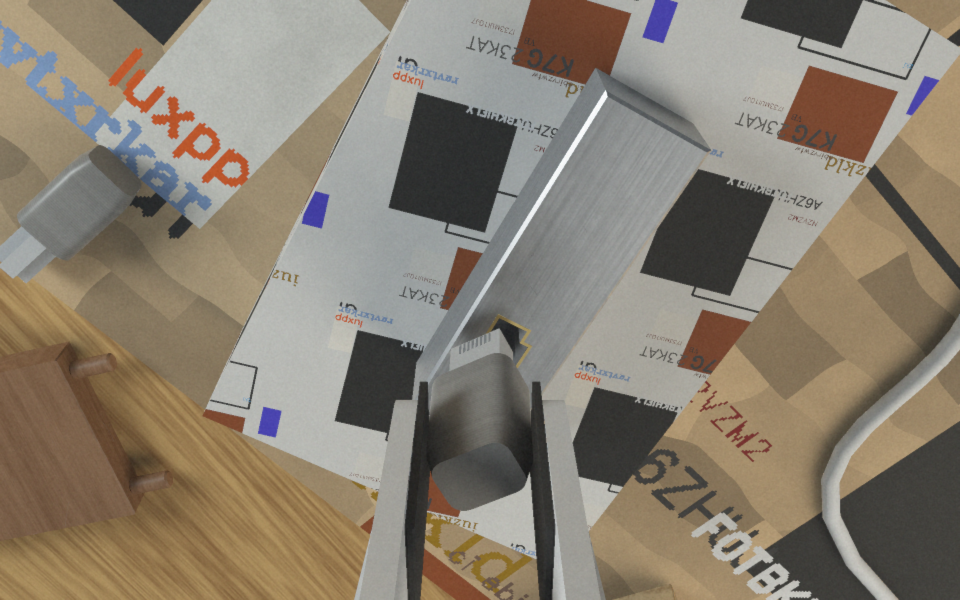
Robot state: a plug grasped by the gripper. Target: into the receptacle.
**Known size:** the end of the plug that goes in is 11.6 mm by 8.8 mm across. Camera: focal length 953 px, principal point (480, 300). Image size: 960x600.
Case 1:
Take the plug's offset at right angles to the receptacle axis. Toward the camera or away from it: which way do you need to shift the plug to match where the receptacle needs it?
Away
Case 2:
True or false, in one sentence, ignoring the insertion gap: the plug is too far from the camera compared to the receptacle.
False, it is not too far from the camera.
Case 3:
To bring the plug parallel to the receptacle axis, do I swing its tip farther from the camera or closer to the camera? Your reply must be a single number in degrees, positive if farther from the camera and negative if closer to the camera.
1
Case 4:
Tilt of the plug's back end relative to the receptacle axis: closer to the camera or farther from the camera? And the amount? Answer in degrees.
1 degree farther
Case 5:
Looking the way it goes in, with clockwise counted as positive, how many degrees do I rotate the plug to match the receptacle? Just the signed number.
-34
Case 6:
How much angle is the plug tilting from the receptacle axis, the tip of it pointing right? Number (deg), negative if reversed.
1
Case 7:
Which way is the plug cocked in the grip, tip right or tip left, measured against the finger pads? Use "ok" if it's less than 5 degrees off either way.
ok
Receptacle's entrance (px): (499, 345)
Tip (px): (481, 349)
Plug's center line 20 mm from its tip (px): (480, 403)
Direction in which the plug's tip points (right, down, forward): [0.01, -0.48, 0.88]
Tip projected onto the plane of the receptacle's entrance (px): (481, 337)
